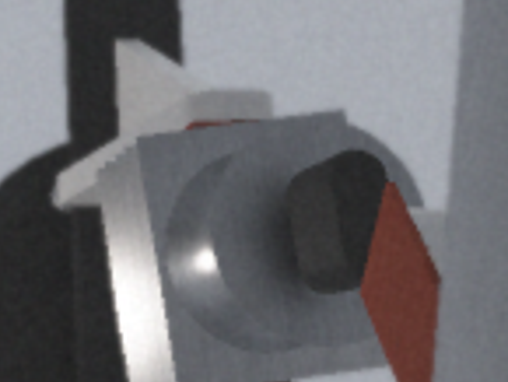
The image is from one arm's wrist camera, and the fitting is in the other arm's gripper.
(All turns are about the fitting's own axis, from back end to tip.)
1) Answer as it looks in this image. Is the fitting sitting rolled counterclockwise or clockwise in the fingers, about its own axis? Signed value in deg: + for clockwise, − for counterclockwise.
-7
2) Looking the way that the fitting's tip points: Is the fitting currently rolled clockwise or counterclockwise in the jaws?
Clockwise
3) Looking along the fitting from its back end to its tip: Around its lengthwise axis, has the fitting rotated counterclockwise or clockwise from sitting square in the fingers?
Clockwise
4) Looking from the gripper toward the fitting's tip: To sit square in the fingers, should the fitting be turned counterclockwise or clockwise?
Counterclockwise
